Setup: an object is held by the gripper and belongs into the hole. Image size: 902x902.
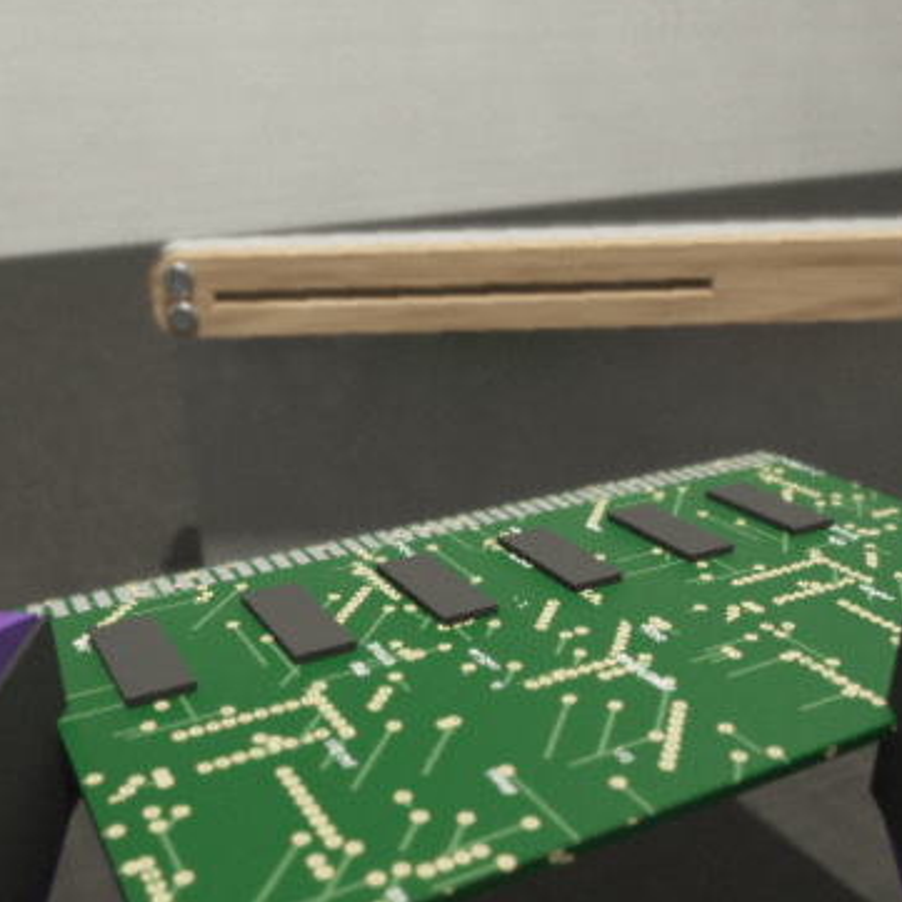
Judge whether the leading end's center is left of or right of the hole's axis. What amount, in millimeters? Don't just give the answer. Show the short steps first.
Leading end at (448, 523), hole at (461, 292)
Gap along the axis ≈ 95.2 mm
Pushed straight in, it lands at (459, 327)
Its miss has a component of 2.1 px left
Scale that way ≈ 5.26 px/mm
Offset = 2.1 / 5.26 = 0.4 mm
=> Left, 0.4 mm
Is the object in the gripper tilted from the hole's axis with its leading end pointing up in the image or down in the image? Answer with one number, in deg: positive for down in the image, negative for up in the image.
2
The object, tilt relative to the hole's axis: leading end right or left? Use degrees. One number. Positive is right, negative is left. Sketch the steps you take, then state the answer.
Leading end at (448, 523)
50 mm back along its center line: (760, 727)
If it were straight, that would be at (433, 799)
The difference has a component of 334.4 px right
At about 13.6 px/mm, that's 334.4 / 13.6 = 24.6 mm
Its rear end leans asin(24.6 / 50) = 29° that way, so its leading end points left
=> -29
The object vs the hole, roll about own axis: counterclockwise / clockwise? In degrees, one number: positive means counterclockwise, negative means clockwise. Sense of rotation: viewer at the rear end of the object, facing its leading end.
-1
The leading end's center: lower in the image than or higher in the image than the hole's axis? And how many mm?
Lower, 6.7 mm
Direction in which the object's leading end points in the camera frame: [-0.48, -0.32, 0.82]
